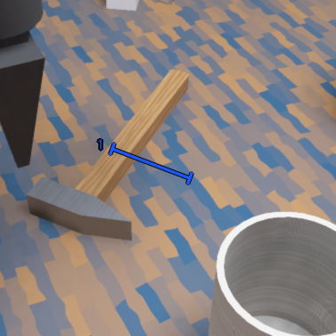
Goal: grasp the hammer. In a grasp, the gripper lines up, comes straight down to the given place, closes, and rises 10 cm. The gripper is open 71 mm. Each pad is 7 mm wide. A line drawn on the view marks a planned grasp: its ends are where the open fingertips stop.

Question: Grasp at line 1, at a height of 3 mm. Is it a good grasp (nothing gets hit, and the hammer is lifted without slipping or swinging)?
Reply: No
